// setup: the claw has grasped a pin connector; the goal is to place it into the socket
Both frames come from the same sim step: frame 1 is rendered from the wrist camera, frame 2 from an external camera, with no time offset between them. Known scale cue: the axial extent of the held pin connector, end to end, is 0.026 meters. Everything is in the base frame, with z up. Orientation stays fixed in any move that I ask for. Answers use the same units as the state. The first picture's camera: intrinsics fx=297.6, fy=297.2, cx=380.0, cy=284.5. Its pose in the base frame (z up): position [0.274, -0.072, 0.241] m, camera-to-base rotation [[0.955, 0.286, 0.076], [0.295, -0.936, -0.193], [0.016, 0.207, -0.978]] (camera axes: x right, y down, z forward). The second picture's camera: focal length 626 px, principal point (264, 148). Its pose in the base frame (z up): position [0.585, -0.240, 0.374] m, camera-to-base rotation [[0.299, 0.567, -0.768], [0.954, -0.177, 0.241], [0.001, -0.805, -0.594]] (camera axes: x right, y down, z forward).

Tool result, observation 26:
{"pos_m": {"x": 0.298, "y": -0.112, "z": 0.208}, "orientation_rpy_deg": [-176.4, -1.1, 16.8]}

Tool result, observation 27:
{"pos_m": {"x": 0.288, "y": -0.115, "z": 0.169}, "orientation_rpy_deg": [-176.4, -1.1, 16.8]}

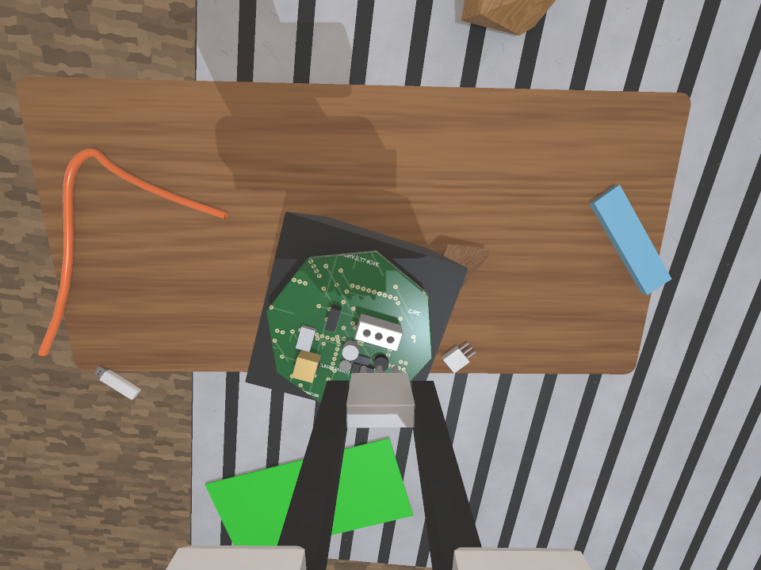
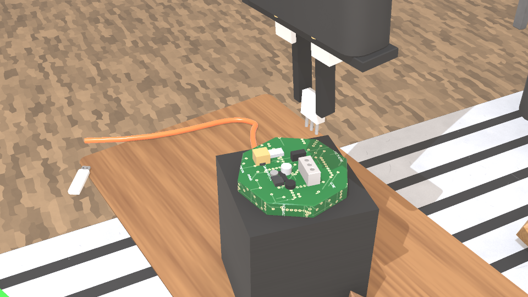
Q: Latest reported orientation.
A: [-176.4, -1.1, 16.8]
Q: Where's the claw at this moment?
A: {"x": 0.288, "y": -0.115, "z": 0.169}
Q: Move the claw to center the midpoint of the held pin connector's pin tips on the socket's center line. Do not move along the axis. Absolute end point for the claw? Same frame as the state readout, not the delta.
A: {"x": 0.288, "y": -0.115, "z": 0.169}
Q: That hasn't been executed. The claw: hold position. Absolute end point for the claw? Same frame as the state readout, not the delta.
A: {"x": 0.288, "y": -0.115, "z": 0.169}
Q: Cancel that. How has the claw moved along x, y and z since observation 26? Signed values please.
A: {"x": -0.010, "y": -0.003, "z": -0.039}
